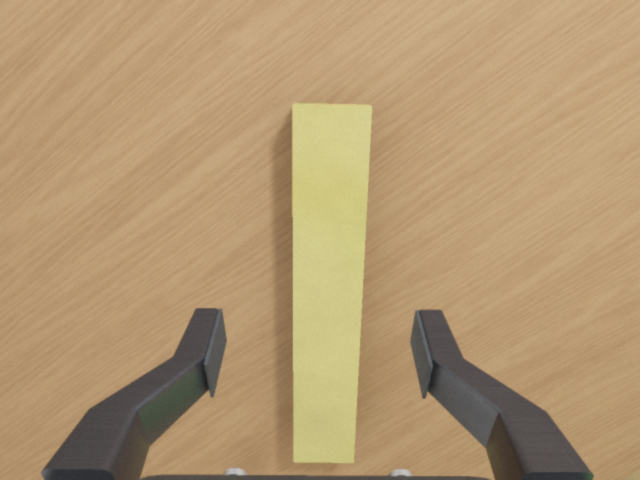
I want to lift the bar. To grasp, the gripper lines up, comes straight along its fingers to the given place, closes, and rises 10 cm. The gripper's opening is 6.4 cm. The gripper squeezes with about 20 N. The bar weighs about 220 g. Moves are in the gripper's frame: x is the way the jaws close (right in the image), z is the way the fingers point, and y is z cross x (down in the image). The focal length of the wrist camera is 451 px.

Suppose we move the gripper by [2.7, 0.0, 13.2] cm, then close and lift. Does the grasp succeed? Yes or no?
No
